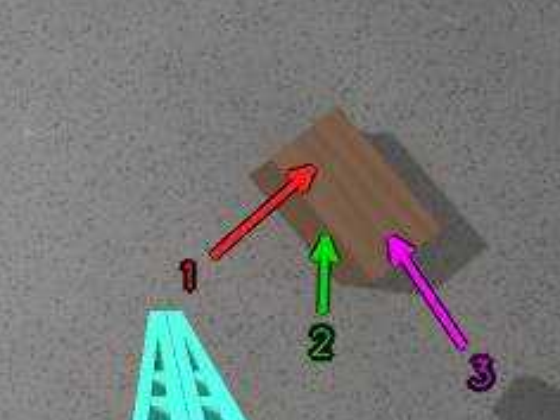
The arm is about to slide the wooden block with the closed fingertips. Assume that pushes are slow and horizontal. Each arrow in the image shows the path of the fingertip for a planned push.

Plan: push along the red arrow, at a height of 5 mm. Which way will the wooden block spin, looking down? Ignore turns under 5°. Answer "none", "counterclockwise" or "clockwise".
clockwise
